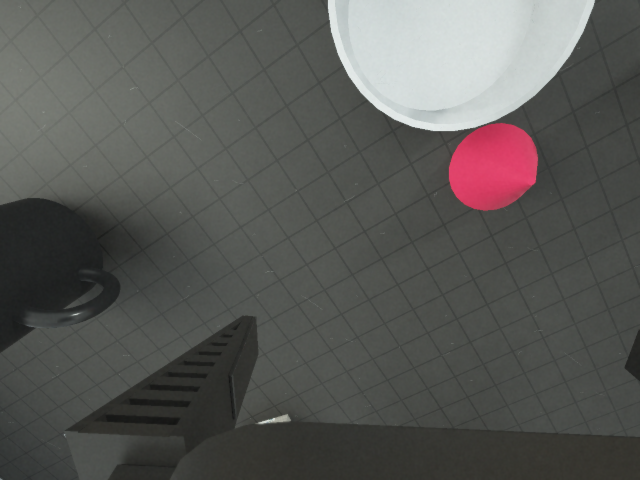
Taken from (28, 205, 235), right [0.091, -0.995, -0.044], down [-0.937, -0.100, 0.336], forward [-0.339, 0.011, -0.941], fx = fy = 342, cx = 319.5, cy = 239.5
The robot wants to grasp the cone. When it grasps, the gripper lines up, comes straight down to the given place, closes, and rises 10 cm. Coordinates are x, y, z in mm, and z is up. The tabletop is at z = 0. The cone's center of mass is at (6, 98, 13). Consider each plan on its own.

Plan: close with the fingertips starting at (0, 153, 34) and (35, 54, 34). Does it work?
No

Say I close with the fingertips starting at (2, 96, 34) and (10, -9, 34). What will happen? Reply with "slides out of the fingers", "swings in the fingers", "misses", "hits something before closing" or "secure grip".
hits something before closing

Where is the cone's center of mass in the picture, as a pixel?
(501, 171)
